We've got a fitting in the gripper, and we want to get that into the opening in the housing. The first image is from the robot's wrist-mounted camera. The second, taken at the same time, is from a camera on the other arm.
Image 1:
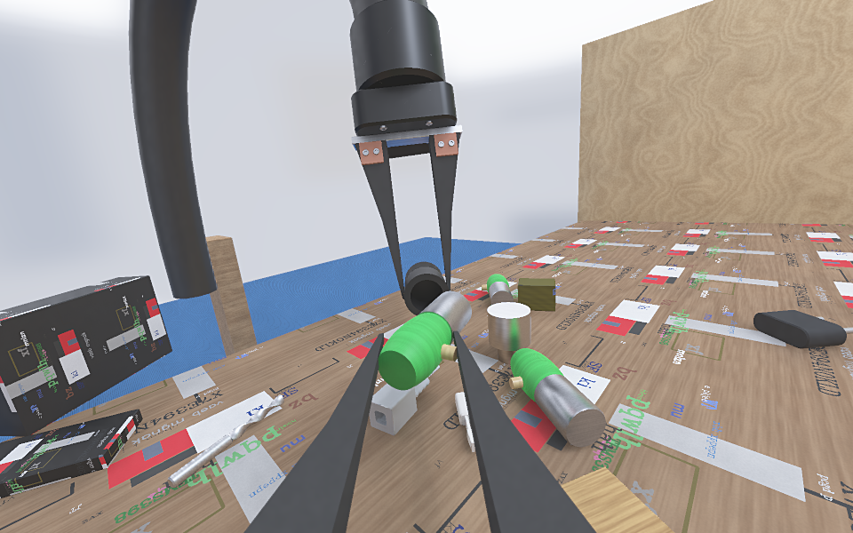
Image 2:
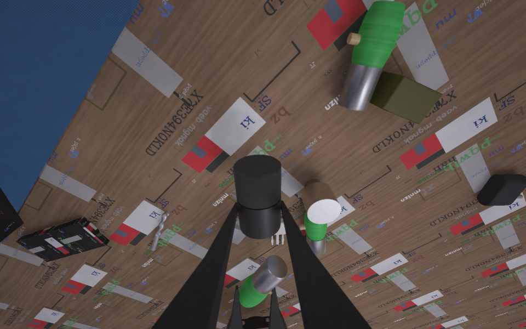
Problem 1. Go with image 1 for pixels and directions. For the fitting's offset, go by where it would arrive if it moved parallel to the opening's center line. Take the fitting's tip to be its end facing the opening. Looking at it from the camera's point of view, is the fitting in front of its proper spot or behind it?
front
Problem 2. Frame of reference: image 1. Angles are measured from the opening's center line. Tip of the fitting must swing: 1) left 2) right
1
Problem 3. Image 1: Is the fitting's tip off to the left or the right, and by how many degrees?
The right, 30°
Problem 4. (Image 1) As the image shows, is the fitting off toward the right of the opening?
Yes
